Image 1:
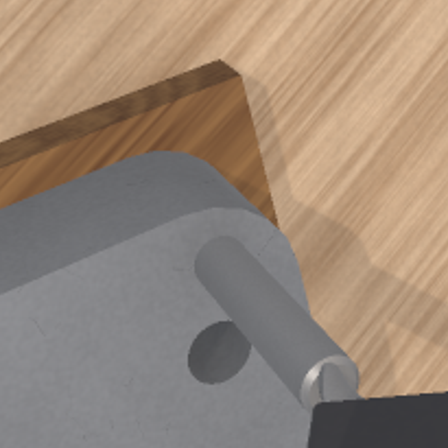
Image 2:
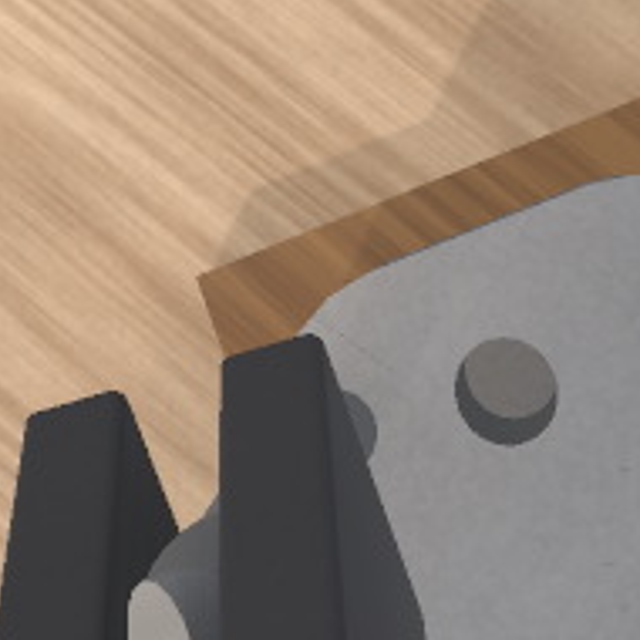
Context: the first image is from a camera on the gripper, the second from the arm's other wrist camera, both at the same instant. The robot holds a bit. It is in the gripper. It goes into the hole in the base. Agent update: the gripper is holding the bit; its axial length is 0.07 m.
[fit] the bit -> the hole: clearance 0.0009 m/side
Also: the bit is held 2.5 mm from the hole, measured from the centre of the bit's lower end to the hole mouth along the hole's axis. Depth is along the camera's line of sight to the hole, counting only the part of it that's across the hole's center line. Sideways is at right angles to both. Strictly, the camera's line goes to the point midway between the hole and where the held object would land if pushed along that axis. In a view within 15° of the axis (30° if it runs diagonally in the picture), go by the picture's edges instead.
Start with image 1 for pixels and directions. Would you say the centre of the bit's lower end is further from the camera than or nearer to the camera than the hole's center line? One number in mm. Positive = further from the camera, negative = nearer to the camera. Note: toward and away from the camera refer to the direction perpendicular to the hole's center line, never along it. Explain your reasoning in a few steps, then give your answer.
Leading end at [218, 259], hole at [219, 352]
Gap along the axis ≈ 2.5 mm
Pushed straight in, it lands at [210, 250]
Its miss has a component of 81.8 px nearer to the camera
Scale that way ≈ 7.03 px/mm
Offset = 81.8 / 7.03 = 11.6 mm
=> -11.6

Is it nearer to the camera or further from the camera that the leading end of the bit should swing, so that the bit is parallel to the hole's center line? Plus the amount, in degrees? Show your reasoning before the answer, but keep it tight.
Leading end at [218, 259]
30 mm back along its center line: [326, 382]
If it were straight, that would be at [330, 383]
The difference has a component of 3.2 px nearer to the camera
At about 8.21 px/mm, that's 3.2 / 8.21 = 0.4 mm
Its tail end leans asin(0.4 / 30) = 1° that way, so its leading end points further from the camera
=> 1° nearer
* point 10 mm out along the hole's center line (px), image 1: [251, 392]
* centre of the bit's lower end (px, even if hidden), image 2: [338, 430]
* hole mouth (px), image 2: [506, 391]
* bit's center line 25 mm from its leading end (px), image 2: [295, 484]
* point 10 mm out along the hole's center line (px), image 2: [502, 406]
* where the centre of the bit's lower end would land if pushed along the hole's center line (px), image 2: [341, 426]
